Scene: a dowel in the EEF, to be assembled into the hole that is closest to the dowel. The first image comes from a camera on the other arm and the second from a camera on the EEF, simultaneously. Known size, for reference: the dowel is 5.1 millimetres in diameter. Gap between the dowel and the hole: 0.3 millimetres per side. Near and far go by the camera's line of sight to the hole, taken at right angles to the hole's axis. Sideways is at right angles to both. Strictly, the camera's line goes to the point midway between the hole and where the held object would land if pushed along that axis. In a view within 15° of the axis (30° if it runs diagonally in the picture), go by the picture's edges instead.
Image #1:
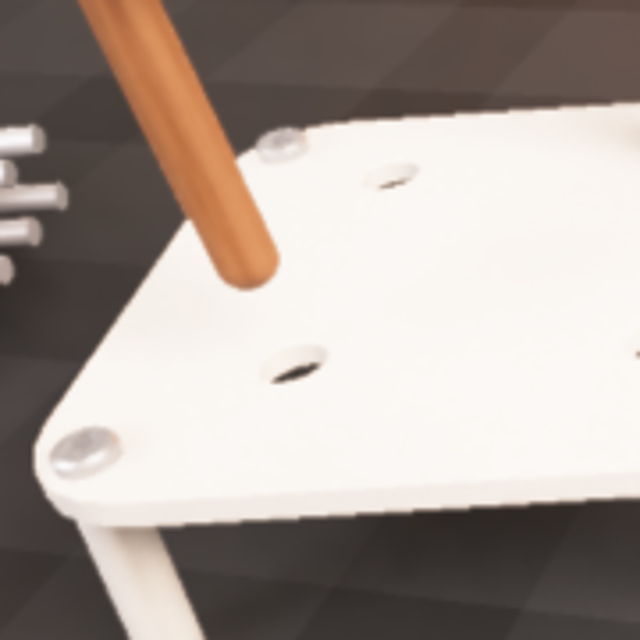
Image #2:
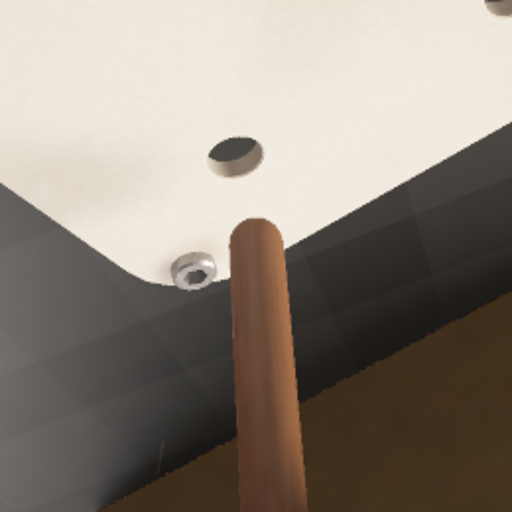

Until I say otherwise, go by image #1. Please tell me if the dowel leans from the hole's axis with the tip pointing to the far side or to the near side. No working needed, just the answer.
near side
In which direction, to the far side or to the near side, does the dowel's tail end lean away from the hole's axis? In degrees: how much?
9° to the far side
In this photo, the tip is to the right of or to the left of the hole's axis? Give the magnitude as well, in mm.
0.5 mm left
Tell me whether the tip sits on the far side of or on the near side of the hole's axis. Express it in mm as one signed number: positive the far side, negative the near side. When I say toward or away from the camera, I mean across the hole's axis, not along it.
-0.4
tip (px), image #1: (259, 286)
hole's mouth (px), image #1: (293, 361)
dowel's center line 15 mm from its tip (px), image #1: (179, 122)
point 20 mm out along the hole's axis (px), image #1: (223, 156)
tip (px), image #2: (254, 223)
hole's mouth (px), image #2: (235, 158)
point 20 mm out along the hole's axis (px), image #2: (286, 321)
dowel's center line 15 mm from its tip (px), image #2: (264, 360)
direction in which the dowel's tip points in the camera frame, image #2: [-0.08, -0.77, 0.63]
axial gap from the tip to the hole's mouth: 8.1 mm
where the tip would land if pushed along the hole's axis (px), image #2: (235, 162)
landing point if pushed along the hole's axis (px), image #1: (287, 365)
